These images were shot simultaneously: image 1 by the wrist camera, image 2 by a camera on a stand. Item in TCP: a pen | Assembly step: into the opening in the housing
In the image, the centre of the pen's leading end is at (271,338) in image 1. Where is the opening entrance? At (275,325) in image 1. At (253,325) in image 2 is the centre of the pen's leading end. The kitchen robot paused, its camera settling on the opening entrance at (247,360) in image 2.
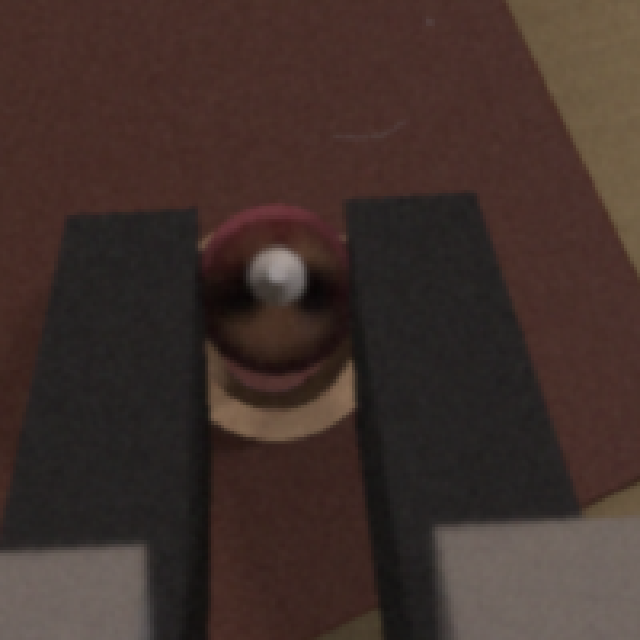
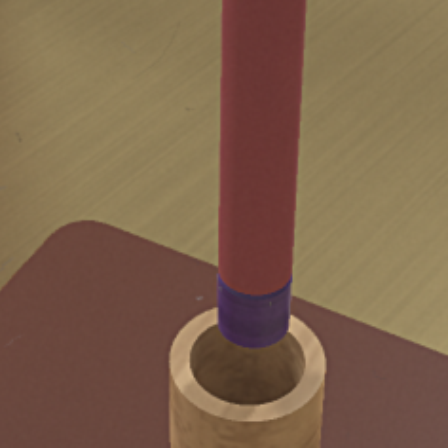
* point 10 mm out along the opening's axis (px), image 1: (275,321)
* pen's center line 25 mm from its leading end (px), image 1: (272,329)
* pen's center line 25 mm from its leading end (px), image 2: (257,194)
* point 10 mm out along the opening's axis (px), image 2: (248,311)
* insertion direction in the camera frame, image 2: [0.00, 0.84, 0.55]
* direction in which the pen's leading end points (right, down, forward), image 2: [0.00, 0.84, 0.55]
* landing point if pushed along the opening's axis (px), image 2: (251,367)
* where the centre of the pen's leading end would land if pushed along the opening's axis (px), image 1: (271,341)
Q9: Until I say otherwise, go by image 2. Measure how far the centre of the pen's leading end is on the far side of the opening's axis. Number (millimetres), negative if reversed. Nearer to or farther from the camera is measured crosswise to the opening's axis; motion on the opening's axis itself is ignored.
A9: -2
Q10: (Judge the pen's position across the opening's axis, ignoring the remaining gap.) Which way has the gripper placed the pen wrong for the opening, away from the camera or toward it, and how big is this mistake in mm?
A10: Toward the camera, 2 mm.
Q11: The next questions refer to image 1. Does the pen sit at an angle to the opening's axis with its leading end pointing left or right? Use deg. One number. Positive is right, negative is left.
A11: 0
